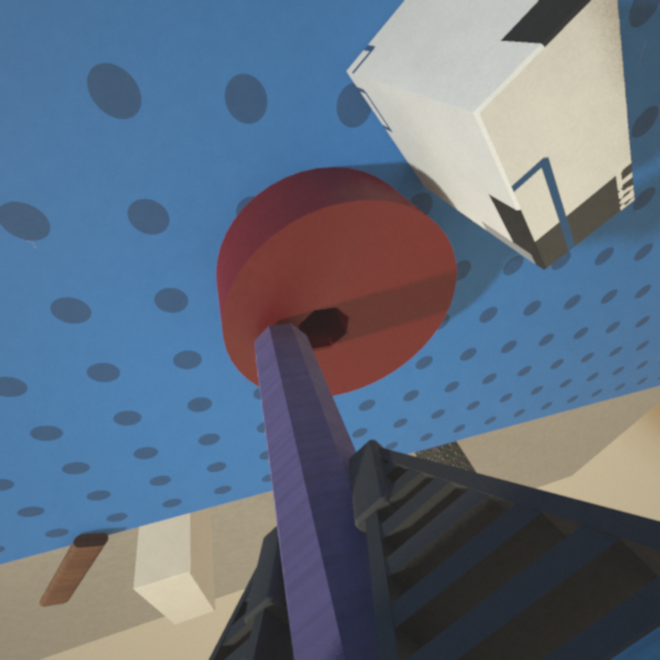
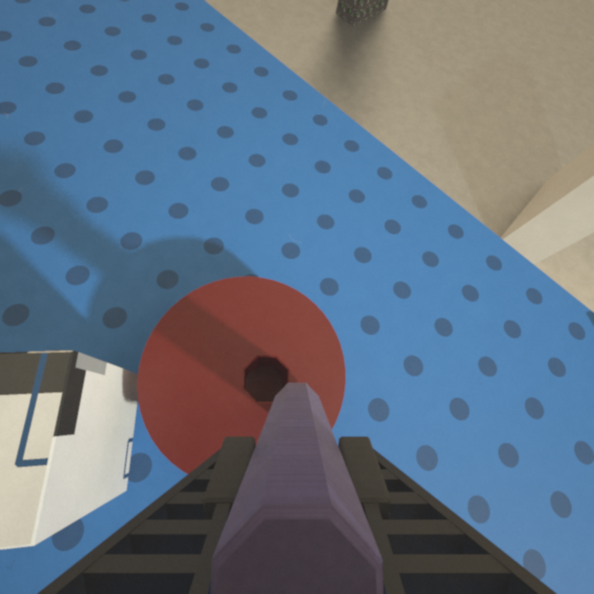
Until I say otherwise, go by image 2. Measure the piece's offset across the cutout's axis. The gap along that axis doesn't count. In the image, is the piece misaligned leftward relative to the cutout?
No
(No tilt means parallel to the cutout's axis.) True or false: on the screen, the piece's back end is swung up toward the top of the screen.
False
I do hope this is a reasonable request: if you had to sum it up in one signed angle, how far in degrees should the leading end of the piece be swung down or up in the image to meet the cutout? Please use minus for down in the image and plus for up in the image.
-13°
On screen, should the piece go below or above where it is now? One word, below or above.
above
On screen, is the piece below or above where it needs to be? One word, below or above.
below
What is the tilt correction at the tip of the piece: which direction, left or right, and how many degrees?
Left, 8°
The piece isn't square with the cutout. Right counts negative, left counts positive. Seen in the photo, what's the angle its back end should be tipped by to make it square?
-8°
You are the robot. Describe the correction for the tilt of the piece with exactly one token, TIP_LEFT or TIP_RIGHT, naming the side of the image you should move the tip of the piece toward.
TIP_LEFT
